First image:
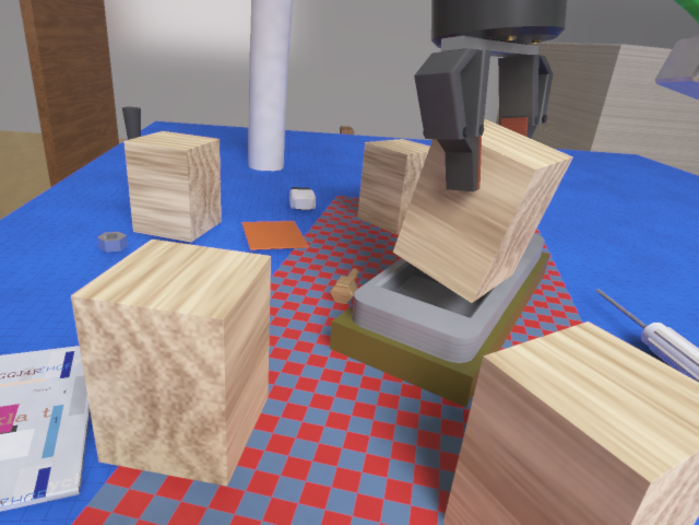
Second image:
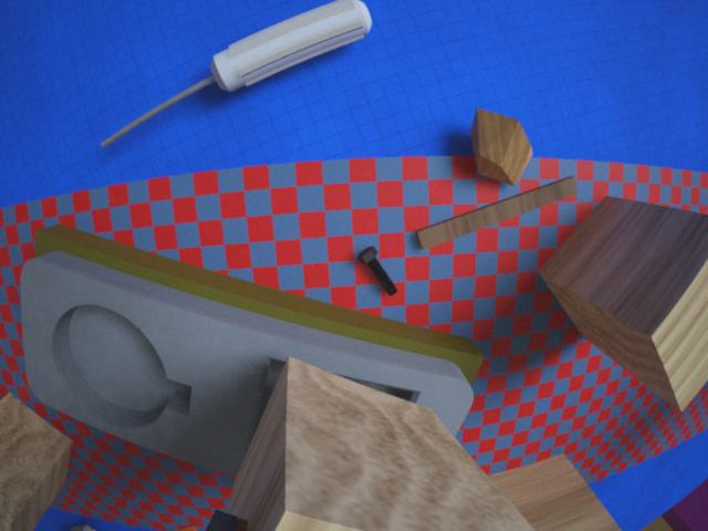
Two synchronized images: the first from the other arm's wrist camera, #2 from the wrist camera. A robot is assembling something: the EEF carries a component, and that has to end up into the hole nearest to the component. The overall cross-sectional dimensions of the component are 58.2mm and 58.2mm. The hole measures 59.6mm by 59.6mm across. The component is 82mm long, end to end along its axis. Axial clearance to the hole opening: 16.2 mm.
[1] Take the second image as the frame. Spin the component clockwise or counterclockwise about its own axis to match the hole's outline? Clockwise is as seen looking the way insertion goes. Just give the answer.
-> counterclockwise
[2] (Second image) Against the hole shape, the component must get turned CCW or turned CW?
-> CCW
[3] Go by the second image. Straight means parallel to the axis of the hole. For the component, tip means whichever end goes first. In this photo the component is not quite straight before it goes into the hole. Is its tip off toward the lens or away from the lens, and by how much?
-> Away from the lens, 11°
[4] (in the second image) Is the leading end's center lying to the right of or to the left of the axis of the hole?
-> right
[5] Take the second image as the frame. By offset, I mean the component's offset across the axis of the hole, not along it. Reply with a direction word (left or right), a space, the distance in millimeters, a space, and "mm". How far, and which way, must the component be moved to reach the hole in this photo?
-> left 2.3 mm
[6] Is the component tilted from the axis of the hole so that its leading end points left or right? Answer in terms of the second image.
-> left
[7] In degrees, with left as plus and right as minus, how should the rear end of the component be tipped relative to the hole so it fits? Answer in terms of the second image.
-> +5°
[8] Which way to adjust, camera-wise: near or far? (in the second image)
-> Far.
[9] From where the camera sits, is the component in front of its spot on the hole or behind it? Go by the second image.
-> in front
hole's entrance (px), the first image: (439, 282)
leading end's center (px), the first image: (454, 263)
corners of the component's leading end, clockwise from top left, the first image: (392, 252), (440, 232), (512, 274), (471, 303)
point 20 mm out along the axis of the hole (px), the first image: (444, 255)
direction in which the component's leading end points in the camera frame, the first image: [-0.25, 0.82, 0.51]
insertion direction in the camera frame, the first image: [-0.09, 0.91, 0.41]
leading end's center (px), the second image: (331, 449)
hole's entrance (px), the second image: (325, 436)
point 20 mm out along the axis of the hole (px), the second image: (325, 468)
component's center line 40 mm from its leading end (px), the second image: (345, 515)
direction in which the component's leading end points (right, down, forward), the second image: [-0.15, -0.06, 0.99]
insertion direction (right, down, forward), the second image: [-0.07, -0.25, 0.97]
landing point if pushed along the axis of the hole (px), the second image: (330, 423)
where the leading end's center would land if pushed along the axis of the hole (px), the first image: (449, 286)
